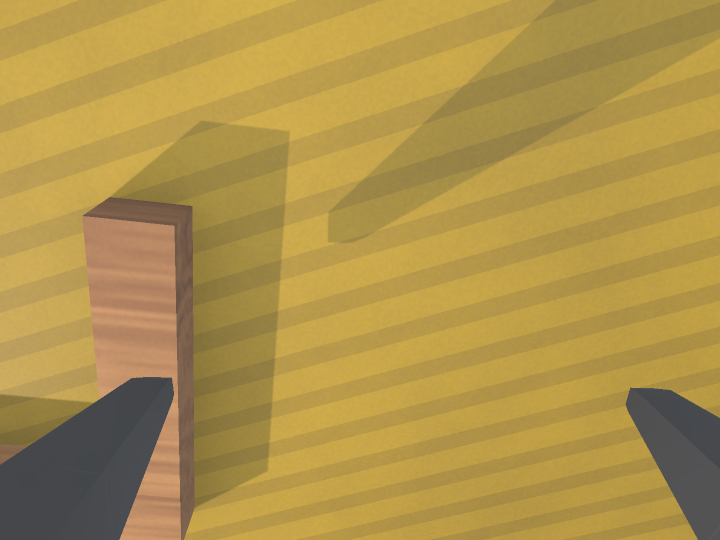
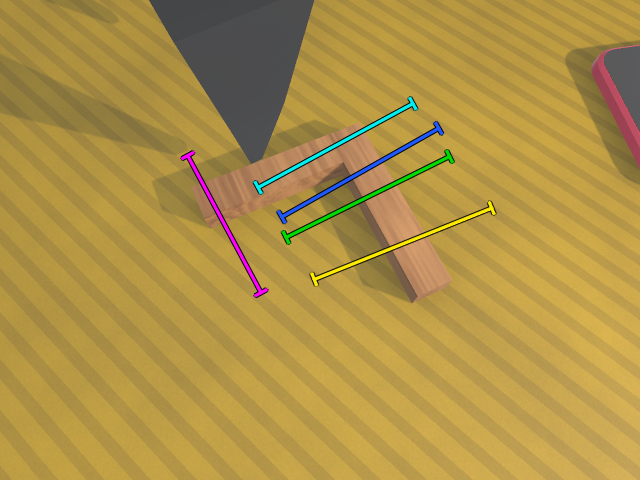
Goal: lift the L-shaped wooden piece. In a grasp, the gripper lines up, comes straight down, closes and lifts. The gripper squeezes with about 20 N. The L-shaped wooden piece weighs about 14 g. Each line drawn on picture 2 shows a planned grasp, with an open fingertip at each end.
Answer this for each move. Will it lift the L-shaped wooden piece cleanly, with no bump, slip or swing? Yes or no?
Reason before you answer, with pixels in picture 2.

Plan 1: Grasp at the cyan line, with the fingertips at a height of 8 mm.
Open fingertips: (258, 187) and (412, 103)
Way in: a finger hits the L-shaped wooden piece at (259, 187).
Answer: No
